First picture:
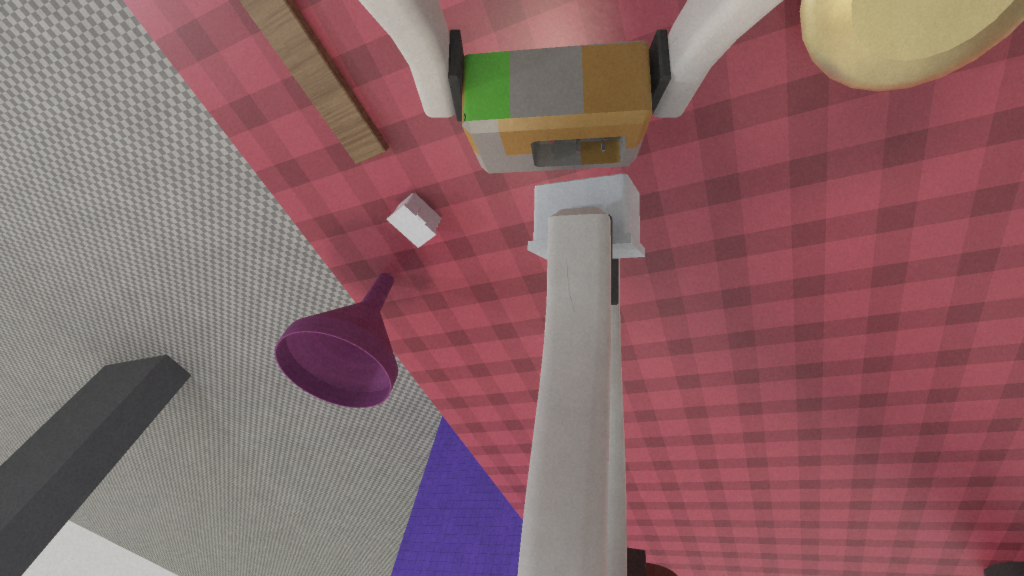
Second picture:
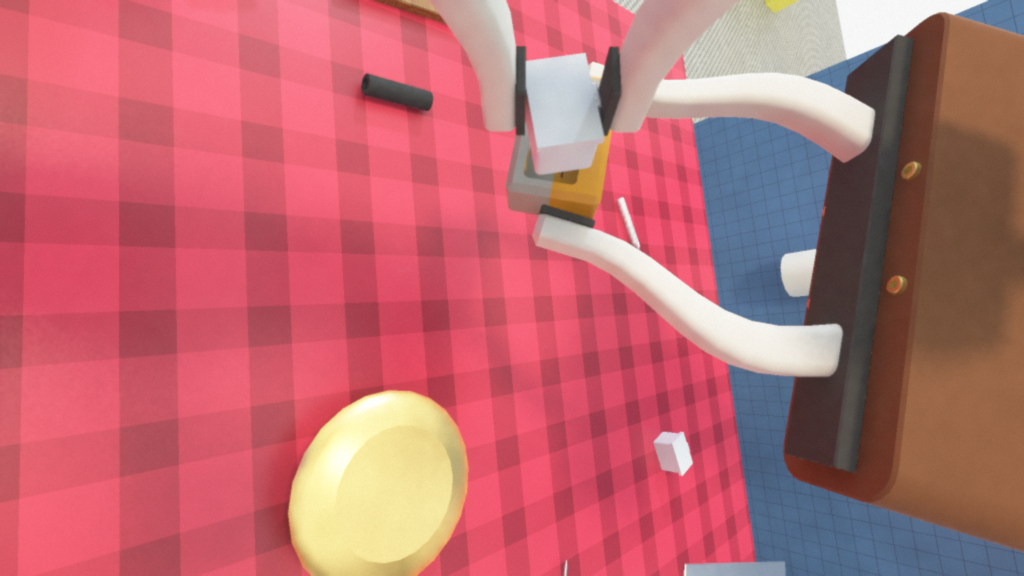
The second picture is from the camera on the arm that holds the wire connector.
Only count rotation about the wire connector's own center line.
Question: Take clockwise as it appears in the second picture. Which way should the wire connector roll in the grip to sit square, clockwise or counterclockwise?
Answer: Clockwise
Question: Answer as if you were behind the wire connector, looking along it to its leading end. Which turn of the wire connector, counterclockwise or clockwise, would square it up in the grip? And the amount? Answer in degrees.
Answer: Clockwise, 10 degrees
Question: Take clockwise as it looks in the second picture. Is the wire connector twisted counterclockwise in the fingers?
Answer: Yes
